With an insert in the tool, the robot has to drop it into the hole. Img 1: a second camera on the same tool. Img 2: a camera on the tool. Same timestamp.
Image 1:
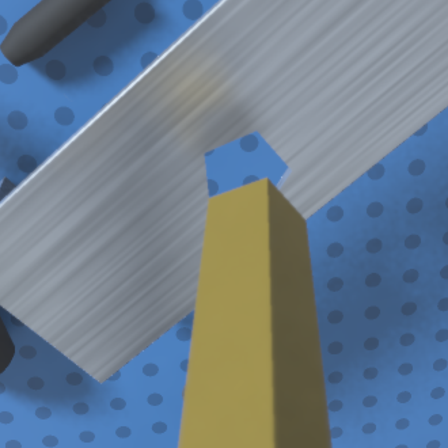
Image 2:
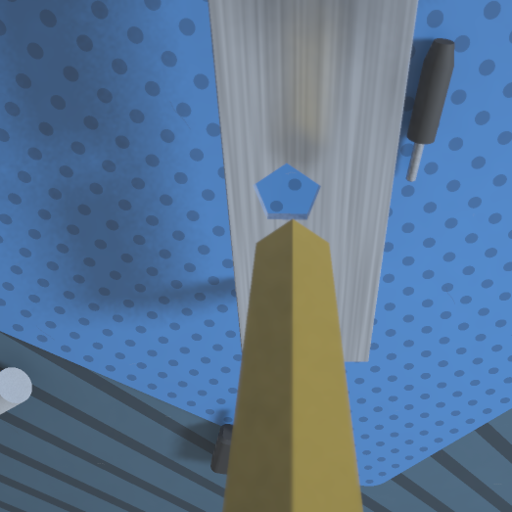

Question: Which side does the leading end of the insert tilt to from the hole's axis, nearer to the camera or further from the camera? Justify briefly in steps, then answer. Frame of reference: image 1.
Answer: If it were straight, the insert would be seen about 26° from end-on
It's seen about 29° from end-on
Its rear end leans 29 - 26 = 3° further from the camera, so its leading end points nearer to the camera
Answer: Nearer
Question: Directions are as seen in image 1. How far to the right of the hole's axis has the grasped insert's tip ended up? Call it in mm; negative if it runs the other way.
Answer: -0.9
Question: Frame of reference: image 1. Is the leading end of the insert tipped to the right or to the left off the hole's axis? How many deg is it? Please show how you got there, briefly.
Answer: Leading end at (253, 220)
50 mm back along its center line: (252, 393)
If it were straight, that would be at (297, 371)
The difference has a component of 49.8 px to the left
At about 7.17 px/mm, that's 49.8 / 7.17 = 6.9 mm
Its rear end leans asin(6.9 / 50) = 8° that way, so its leading end points to the right
Answer: Right, 8°
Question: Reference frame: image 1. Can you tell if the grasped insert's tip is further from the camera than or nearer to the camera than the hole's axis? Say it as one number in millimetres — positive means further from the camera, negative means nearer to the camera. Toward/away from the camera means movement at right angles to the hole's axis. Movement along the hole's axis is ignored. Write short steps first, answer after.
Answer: Image 1: leading end at (253, 220), hole at (245, 175)
Image 2: leading end at (292, 251), hole at (287, 195)
Let g be the gap along the axis, d the offset away from image 1's camera, and s the offset to the right in image 1
s ≈ -0.9 mm
In image 1 it looks 8.9 mm out along the axis: 0.38 g + 0.93 d + 0.01 s = 8.9
In image 2 it looks 14.9 mm out along the axis: 0.51 g - 0.31 d + 0.8 s = 14.9
Solving: g = 29.2 mm, d = -2.4 mm
Answer: -2.4
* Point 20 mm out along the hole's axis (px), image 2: (284, 231)
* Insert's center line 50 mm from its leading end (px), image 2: (292, 375)
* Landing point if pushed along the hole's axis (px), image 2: (294, 195)
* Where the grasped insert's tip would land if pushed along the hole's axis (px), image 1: (238, 168)
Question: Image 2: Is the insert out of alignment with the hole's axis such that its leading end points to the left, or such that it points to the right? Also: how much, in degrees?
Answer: Left, 1°
